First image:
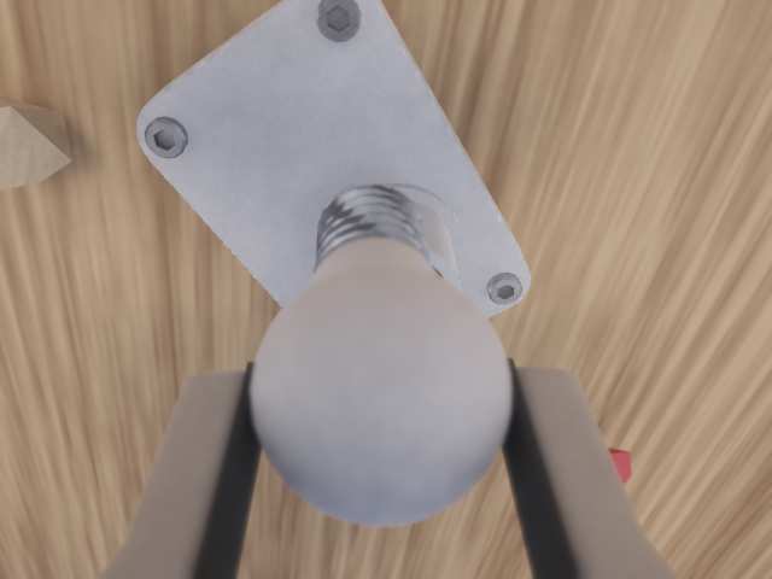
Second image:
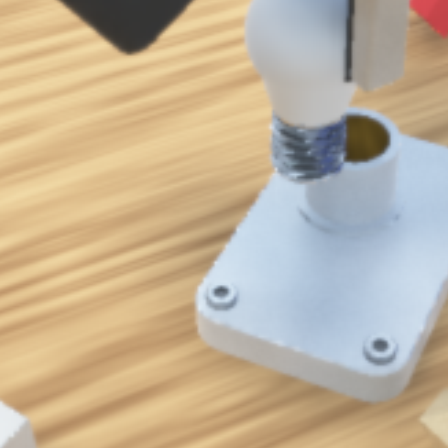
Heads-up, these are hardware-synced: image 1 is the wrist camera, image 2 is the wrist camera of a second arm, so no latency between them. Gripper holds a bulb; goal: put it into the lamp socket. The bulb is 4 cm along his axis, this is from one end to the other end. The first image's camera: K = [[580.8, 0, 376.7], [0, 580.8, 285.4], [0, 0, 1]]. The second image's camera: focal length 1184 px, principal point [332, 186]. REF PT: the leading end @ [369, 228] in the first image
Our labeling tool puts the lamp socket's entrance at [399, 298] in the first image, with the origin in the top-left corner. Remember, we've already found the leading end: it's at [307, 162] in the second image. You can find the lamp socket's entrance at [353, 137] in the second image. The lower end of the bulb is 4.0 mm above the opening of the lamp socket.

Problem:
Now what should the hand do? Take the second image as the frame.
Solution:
Swing the bulb's rear end 2.9 degrees nearer to the camera, pivoting on its leading end. Move the bulb 8.7 mm to the right and 12.1 mm further from the camera. Then slide it straight in.
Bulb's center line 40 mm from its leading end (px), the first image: [388, 495]
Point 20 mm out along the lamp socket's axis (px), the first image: [406, 392]
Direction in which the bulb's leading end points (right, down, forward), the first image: [-0.05, -0.59, 0.81]
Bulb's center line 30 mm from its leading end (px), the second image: [312, 27]
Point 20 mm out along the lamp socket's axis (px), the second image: [357, 56]
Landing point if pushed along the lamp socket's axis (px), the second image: [307, 177]
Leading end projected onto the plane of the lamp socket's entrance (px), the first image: [369, 214]
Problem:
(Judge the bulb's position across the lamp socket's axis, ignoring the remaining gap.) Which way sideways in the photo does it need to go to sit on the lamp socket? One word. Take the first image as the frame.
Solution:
right
